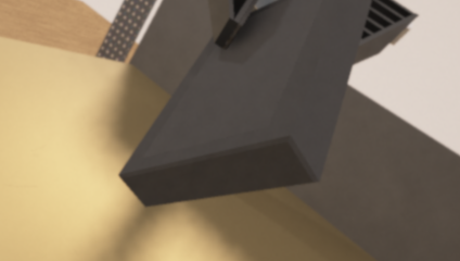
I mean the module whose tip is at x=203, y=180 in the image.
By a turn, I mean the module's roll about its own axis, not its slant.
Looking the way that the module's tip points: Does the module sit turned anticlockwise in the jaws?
Yes
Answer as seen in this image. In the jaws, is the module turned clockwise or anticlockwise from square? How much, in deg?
29° clockwise
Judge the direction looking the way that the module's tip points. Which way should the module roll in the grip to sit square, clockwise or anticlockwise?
Clockwise
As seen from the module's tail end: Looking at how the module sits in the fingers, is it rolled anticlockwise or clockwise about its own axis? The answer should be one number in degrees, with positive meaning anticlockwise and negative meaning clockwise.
+29
